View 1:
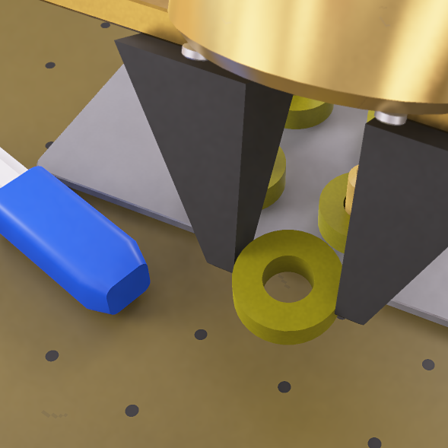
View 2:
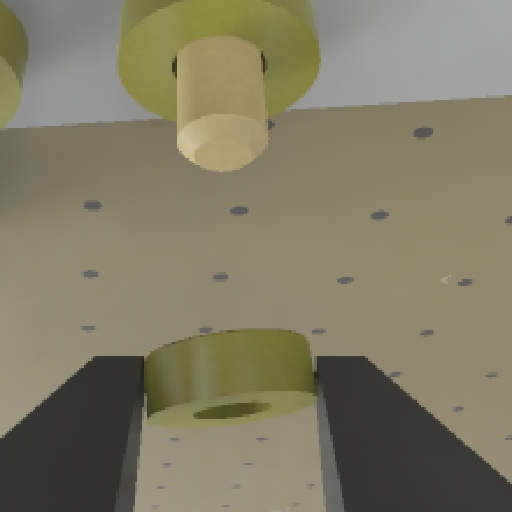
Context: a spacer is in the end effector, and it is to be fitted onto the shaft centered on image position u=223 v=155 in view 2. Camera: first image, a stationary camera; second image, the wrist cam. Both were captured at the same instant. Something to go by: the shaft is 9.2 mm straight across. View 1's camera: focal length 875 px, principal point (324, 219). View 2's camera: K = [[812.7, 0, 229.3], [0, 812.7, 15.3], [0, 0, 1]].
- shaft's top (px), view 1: (368, 172)
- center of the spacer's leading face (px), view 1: (287, 294)
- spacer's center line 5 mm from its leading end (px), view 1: (288, 283)
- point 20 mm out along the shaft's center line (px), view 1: (376, 109)
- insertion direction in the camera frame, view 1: [-0.05, 0.64, 0.77]
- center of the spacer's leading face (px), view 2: (226, 351)
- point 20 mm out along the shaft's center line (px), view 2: (232, 361)
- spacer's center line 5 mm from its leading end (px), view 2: (230, 392)
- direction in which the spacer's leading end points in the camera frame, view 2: [-0.12, -0.81, 0.57]
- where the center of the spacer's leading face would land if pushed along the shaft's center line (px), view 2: (225, 327)
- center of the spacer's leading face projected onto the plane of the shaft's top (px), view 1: (287, 303)
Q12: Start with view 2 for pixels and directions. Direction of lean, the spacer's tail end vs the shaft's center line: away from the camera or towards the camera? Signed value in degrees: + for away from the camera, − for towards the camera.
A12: 9
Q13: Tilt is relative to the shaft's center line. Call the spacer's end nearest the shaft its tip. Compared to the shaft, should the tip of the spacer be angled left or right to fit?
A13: Right.
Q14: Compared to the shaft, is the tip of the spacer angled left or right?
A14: Left.
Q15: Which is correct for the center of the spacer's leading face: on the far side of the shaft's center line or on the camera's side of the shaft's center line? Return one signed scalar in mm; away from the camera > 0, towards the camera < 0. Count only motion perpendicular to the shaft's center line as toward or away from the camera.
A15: 41.3
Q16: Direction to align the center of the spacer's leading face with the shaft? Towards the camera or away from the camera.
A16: towards
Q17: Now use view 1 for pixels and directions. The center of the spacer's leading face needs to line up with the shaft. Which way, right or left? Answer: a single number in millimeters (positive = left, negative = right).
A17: -15.1
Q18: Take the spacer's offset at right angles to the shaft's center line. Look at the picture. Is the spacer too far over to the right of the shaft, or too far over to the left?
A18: left
